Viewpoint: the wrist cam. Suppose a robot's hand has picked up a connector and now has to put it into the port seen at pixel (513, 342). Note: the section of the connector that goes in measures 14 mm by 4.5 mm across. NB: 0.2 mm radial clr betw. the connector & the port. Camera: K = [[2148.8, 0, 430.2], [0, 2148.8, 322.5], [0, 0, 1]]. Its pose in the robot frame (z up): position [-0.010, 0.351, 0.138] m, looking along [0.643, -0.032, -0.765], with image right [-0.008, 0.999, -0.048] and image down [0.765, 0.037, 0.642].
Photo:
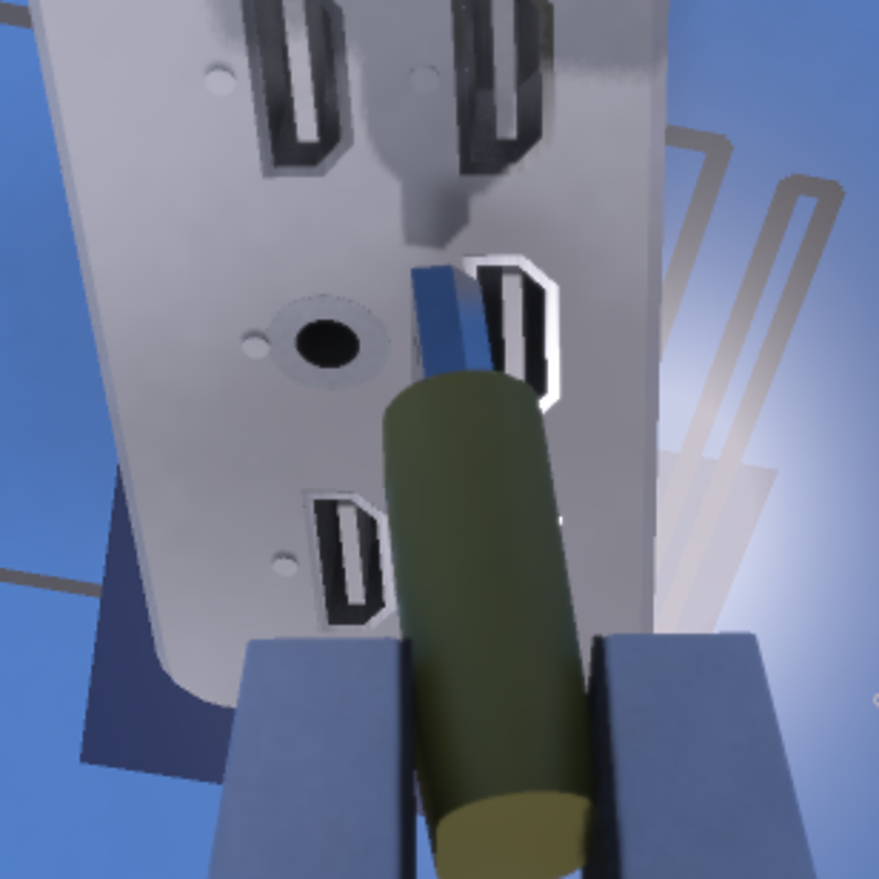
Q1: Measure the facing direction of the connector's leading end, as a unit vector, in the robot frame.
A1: [-0.28, -0.16, -0.95]

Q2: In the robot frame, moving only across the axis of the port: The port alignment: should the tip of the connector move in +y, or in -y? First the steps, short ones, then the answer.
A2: Move right ≈ 4.9 mm, along [0.01, 1.00, 0.00]
Move away from the camera ≈ 8.4 mm, along [1.00, -0.01, 0.00]
y: 4.9 × 1.0 + 8.4 × -0.01 = 4.8 mm
Answer: +y

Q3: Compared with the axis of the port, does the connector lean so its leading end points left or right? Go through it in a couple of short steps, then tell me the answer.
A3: Leading end at (444, 322)
30 mm back along its center line: (500, 743)
If it were straight, that would be at (421, 665)
The difference has a component of 83.3 px right
At about 17.32 px/mm, that's 83.3 / 17.32 = 4.8 mm
Its tail end leans asin(4.8 / 30) = 9° that way, so its leading end points left
Answer: left

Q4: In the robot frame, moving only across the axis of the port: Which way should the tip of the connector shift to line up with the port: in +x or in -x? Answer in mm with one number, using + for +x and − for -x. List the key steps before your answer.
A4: Move right ≈ 4.9 mm, along [0.01, 1.00, 0.00]
Move away from the camera ≈ 8.4 mm, along [1.00, -0.01, 0.00]
x: 4.9 × 0.01 + 8.4 × 1.0 = 8.4 mm
Answer: +8.4

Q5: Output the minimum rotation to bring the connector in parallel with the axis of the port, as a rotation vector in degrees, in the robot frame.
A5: [9, -17, 0]

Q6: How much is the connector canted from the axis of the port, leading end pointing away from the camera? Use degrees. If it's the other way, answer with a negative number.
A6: -17

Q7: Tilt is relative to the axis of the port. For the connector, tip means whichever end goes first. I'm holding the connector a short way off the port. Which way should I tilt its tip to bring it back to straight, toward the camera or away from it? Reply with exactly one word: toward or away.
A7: away

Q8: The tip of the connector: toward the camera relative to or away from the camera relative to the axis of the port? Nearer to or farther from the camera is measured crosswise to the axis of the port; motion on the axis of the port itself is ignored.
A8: toward

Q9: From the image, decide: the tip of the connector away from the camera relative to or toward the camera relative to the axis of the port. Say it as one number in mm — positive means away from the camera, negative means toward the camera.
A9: -8.4

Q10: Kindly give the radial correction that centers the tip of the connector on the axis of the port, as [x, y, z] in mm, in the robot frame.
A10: [8.4, 4.8, 0.0]

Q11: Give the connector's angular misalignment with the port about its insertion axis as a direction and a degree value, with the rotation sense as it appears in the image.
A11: clockwise 2 deg

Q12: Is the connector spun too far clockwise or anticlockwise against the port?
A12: clockwise
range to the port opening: 15.5 cm
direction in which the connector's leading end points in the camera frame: [-0.11, -0.83, 0.55]
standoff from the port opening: 8.1 mm
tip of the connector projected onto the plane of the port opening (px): (449, 248)
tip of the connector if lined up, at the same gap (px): (511, 418)
